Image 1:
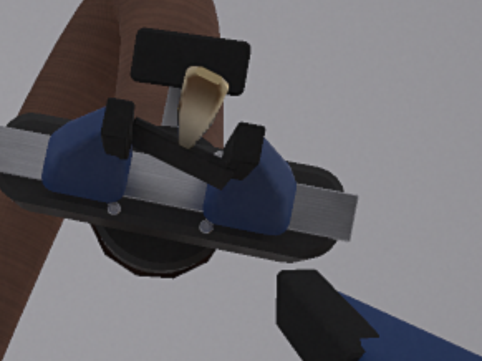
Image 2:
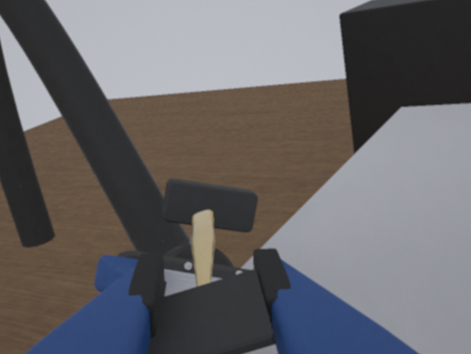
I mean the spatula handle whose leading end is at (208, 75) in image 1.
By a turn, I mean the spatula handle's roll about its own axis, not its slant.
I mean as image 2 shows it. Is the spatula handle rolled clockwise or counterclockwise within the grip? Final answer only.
counterclockwise
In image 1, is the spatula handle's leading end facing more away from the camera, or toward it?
toward
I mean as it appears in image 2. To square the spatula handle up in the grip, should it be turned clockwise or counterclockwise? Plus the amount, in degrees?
clockwise, 16°
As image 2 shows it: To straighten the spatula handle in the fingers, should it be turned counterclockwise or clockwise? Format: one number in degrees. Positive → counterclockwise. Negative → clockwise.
-16
